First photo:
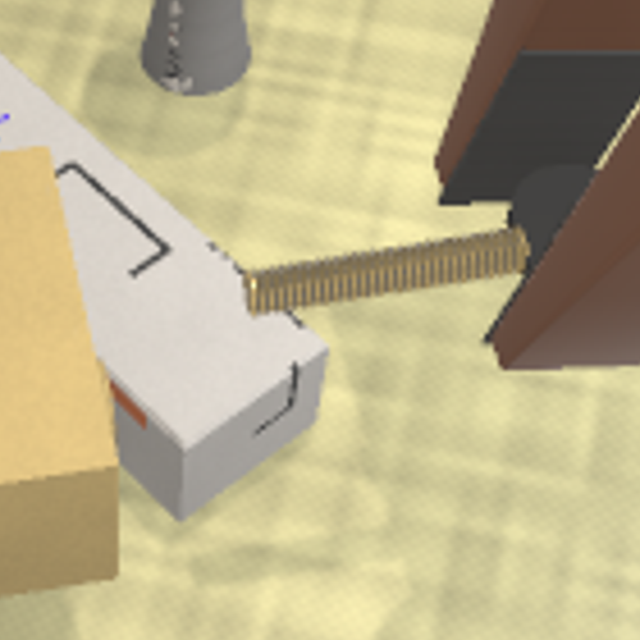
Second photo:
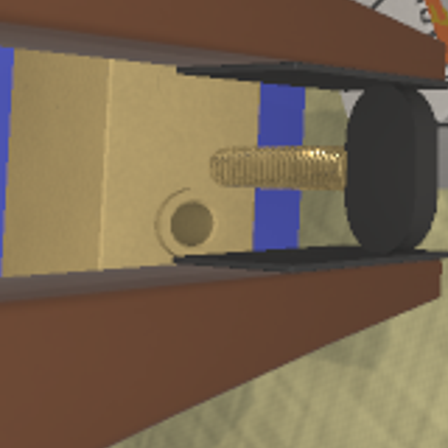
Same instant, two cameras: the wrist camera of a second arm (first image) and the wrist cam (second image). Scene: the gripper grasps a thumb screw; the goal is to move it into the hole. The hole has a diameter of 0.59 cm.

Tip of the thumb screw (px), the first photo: (247, 294)
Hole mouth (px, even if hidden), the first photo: (108, 404)
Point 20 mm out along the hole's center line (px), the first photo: (304, 374)
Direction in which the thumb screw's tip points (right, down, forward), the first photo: [-0.99, 0.16, -0.02]
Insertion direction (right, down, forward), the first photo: [-0.99, 0.16, -0.04]
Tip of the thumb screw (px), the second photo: (226, 167)
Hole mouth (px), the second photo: (194, 224)
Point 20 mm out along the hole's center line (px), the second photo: (276, 229)
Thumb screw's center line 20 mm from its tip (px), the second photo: (317, 168)
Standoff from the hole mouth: 15.6 mm
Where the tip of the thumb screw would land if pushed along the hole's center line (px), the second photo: (164, 167)
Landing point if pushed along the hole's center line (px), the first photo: (94, 317)

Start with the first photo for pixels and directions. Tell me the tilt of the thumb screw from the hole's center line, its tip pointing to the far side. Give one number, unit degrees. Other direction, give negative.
1

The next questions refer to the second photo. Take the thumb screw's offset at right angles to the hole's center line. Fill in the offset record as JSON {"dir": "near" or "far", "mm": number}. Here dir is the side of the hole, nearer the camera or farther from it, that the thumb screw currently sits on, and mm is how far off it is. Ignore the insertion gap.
{"dir": "near", "mm": 4.6}

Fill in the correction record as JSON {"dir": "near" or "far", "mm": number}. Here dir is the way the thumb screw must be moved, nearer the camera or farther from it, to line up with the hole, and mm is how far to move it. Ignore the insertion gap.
{"dir": "far", "mm": 4.6}

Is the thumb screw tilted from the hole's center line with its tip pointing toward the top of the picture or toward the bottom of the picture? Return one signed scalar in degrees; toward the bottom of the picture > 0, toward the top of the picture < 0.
0
